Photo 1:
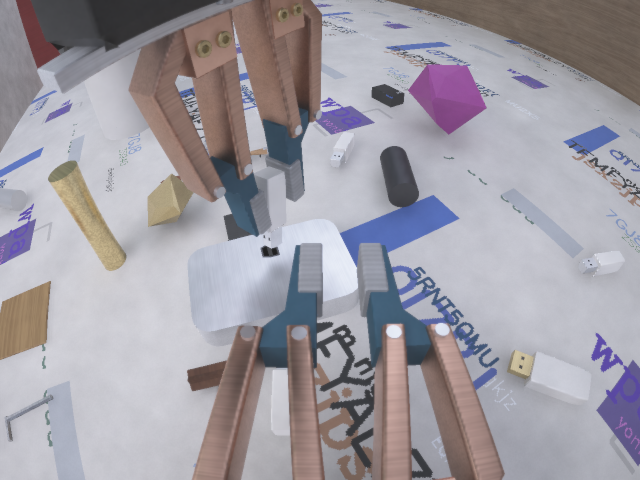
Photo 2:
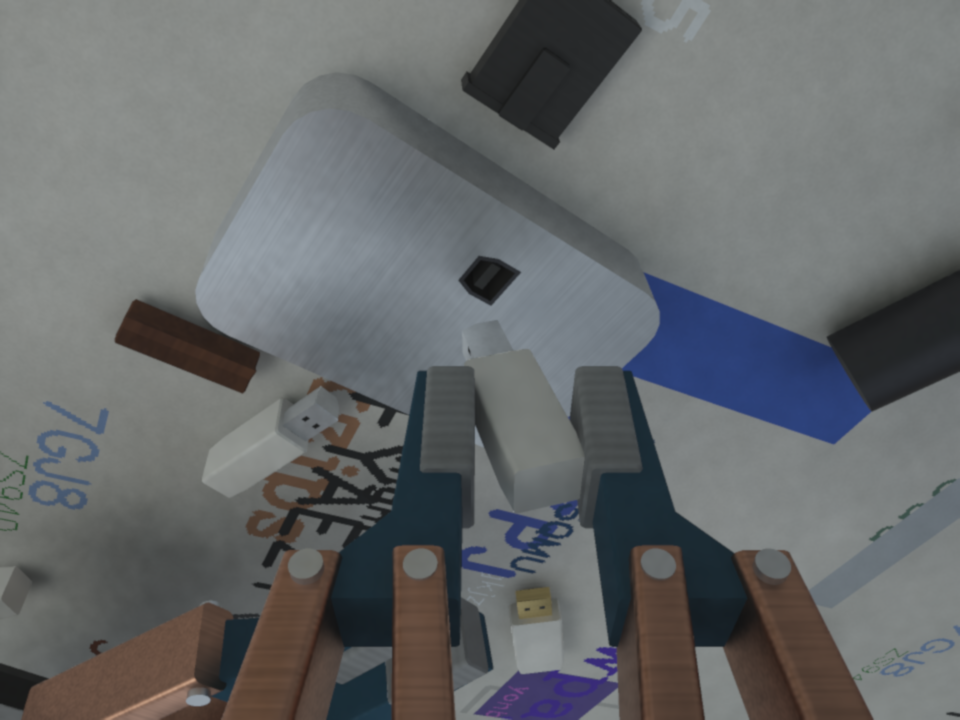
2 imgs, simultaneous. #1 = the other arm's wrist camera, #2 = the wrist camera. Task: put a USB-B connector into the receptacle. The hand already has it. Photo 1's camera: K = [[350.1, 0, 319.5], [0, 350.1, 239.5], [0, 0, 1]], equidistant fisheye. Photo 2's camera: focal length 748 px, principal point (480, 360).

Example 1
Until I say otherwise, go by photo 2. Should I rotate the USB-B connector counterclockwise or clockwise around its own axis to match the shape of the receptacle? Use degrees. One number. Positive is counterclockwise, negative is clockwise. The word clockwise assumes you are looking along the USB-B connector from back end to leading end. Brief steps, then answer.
Across its leading end, its midline runs from (462, 341) to (497, 335)
Matched to the receptacle, that would run from (465, 332) to (493, 344)
So it's rolled about 36° counterclockwise
So: -36

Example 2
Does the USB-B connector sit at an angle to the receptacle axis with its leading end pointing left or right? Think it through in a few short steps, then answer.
Leading end at (479, 338)
30 mm back along its center line: (527, 438)
If it were straight, that would be at (492, 450)
The difference has a component of 36.5 px right
At about 5.86 px/mm, that's 36.5 / 5.86 = 6.2 mm
Its back end leans asin(6.2 / 30) = 12° that way, so its leading end points left
So: Left

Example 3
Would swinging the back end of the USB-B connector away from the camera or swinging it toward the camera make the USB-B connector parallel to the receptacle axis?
Away

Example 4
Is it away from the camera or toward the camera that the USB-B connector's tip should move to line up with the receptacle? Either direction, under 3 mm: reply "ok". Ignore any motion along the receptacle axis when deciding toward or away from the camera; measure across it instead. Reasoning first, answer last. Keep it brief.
Photo 2: leading end at (479, 338), receptacle at (487, 278)
Photo 1: leading end at (272, 243), receptacle at (269, 250)
Let g be the gap along the axis, d the offset away from photo 2's camera, and s the offset to the right in photo 2
s ≈ -3.1 mm
In photo 2 it looks 11.6 mm out along the axis: 0.58 g + 0.81 d + 0.01 s = 11.6
In photo 1 it looks 3.3 mm out along the axis: 0.68 g - 0.52 d + 0.52 s = 3.3
Solving: g = 11.8 mm, d = 5.9 mm
So: Toward

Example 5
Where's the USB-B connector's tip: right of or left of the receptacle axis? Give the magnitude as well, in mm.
Left, 3.1 mm

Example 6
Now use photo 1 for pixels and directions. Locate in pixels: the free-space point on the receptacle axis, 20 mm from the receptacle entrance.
(264, 225)

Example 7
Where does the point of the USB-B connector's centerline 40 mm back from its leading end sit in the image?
(268, 174)

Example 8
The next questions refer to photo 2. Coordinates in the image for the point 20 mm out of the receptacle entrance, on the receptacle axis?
(495, 340)

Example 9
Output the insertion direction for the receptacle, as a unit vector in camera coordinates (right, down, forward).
[-0.07, -0.66, 0.75]

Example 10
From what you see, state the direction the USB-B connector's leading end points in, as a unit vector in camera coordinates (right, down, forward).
[-0.27, -0.59, 0.76]

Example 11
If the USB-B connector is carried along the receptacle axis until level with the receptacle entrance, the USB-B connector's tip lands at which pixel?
(475, 303)

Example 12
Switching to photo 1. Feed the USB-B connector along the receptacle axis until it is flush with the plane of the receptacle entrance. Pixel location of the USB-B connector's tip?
(275, 257)

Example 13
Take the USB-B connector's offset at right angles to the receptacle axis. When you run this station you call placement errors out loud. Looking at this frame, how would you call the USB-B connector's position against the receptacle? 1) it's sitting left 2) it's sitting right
2

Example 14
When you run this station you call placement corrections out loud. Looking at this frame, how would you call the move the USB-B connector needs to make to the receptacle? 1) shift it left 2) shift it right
1
